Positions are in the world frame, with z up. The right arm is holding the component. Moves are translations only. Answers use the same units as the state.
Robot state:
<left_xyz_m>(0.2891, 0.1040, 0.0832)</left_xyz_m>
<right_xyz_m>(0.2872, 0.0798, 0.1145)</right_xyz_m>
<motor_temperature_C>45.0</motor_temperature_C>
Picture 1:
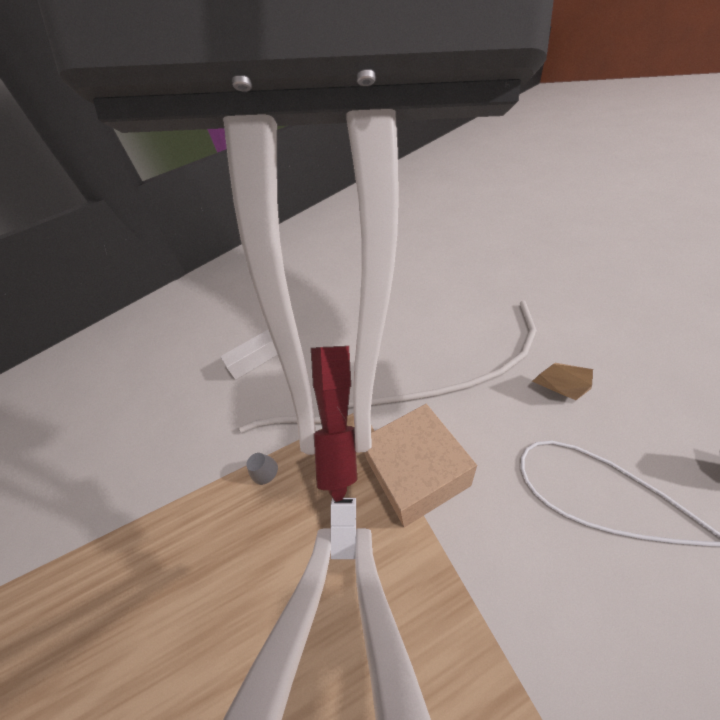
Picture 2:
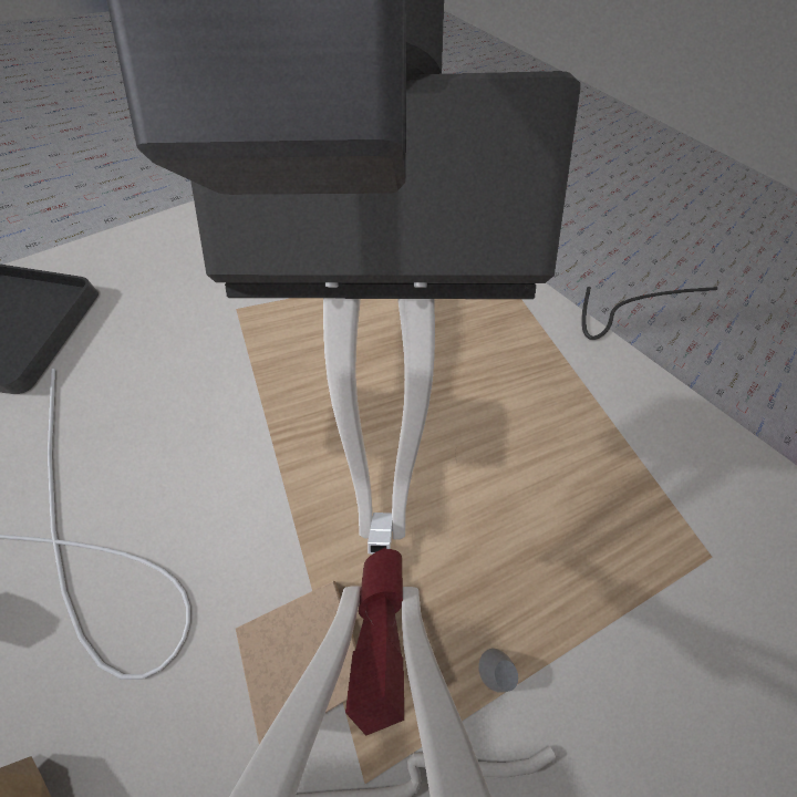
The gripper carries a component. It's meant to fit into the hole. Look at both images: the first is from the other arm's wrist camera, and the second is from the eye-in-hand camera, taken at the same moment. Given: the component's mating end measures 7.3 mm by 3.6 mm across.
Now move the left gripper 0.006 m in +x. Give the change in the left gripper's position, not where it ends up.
(0.0060, 0.0000, 0.0000)
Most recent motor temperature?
45.0 C
